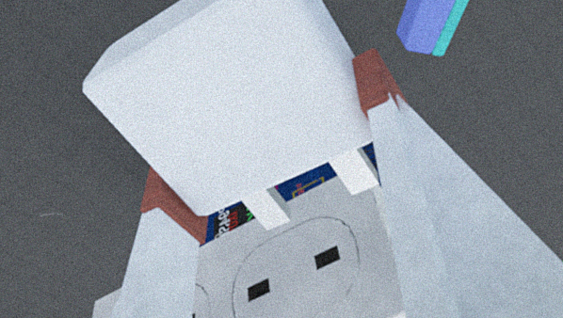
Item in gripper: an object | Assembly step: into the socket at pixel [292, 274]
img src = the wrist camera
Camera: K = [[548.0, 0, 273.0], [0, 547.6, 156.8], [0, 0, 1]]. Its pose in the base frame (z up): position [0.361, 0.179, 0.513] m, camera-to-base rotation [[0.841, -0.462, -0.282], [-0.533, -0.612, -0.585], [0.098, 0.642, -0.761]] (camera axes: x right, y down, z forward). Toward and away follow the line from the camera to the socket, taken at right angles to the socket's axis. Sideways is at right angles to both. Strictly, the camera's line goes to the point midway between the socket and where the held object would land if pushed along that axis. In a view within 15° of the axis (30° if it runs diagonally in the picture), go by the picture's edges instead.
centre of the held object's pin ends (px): [321, 203]
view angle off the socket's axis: 44 degrees
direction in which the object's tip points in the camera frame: [0.54, 0.70, 0.47]
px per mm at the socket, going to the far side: 2.7
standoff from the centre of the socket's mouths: 26 mm
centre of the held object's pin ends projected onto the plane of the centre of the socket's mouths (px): [370, 261]
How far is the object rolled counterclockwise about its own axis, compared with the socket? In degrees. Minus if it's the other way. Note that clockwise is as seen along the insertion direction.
-6
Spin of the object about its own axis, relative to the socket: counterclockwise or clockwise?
clockwise
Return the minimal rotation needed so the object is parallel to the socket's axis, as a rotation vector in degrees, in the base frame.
[8, 0, 0]
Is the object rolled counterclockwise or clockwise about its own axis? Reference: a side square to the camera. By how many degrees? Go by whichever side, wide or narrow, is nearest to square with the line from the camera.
clockwise, 24 degrees
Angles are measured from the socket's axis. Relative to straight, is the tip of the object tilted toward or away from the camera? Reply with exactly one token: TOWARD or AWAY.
TOWARD
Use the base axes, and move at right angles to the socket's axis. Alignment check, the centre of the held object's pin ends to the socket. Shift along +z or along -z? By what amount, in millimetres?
-z, 7 mm
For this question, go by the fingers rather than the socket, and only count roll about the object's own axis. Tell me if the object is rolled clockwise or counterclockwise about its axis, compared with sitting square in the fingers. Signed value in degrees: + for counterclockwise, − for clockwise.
0
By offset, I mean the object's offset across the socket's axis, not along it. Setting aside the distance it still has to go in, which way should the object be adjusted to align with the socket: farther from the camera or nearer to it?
Farther
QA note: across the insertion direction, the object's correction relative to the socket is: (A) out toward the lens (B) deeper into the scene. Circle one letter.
B
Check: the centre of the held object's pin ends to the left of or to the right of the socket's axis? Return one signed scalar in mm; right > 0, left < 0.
17
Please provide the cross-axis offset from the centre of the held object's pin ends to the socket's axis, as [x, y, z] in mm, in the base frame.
[-22.3, 0.0, -7.1]
